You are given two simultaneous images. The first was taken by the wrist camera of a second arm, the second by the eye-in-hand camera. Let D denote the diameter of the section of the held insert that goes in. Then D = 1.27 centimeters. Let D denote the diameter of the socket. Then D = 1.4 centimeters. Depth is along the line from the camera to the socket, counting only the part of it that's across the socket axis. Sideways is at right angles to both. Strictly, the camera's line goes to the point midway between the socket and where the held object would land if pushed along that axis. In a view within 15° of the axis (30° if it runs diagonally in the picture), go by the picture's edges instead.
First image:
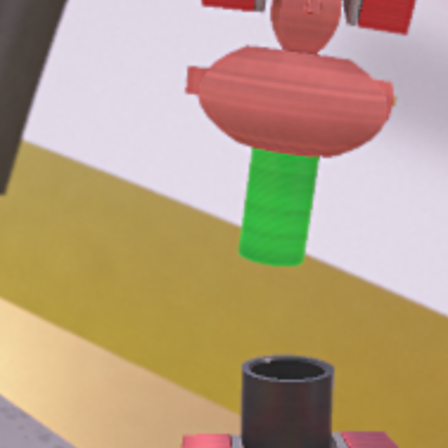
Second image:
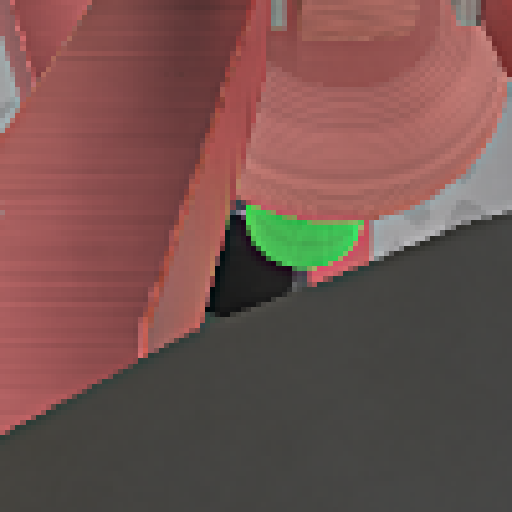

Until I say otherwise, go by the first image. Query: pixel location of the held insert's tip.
[270, 257]

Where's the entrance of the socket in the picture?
[287, 367]

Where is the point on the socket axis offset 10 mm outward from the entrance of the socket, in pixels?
[289, 316]

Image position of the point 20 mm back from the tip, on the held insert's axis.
[285, 154]

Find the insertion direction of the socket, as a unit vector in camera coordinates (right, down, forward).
[0.01, 0.96, 0.27]

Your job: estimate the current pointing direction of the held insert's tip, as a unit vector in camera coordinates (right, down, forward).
[-0.10, 0.93, 0.36]

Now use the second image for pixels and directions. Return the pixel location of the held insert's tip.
[303, 221]

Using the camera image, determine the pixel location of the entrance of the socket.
[237, 265]

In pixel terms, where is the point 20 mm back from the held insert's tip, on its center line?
[321, 119]

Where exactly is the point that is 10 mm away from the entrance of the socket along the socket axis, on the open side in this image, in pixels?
[253, 229]

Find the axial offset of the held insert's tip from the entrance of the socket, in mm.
20.6

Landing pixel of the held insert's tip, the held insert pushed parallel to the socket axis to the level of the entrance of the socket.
[265, 295]

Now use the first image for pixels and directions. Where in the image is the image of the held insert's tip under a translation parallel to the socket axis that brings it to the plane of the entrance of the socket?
[268, 362]

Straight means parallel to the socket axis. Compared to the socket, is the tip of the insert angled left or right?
Left.

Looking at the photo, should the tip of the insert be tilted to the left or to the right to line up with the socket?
To the right.

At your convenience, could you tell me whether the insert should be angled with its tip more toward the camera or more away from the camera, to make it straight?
Toward

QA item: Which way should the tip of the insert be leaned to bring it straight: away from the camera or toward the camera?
The tip should be leaned 5° toward the camera.

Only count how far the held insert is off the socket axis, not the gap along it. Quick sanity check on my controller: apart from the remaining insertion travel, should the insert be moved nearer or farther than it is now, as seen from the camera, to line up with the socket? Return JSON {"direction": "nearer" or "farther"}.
{"direction": "nearer"}

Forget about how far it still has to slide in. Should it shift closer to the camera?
Yes
